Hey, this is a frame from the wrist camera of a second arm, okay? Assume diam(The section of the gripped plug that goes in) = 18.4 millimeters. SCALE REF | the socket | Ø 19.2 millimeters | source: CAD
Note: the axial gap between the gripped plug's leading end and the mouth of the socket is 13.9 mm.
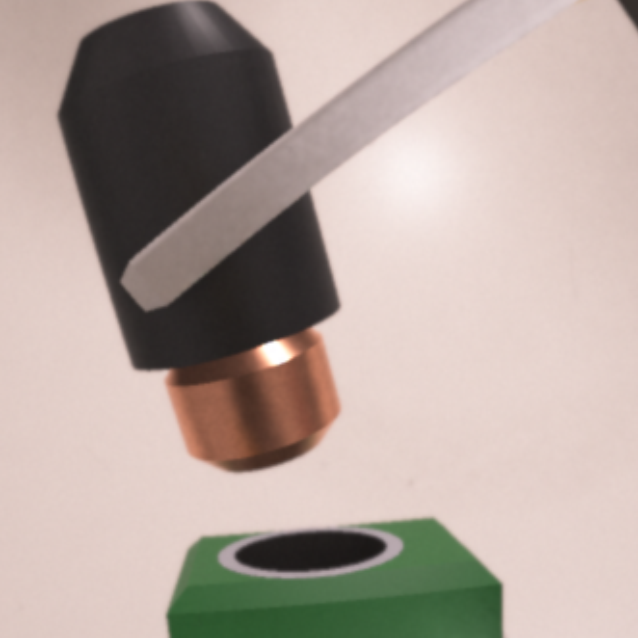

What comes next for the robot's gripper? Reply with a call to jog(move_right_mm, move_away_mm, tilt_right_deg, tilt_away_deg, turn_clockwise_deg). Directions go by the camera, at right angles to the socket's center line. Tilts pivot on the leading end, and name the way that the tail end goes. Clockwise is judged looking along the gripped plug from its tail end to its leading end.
jog(3.9, 5.3, 12, 11, 0)
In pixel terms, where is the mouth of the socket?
(310, 549)
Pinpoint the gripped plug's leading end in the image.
(270, 448)
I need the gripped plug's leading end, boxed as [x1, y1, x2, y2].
[217, 426, 324, 472]
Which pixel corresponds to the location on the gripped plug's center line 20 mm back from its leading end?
(220, 281)
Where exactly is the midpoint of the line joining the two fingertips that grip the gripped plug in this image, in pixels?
(150, 279)
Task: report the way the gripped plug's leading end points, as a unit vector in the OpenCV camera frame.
[0.26, 0.92, 0.29]
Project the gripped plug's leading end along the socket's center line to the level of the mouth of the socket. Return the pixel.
(279, 564)
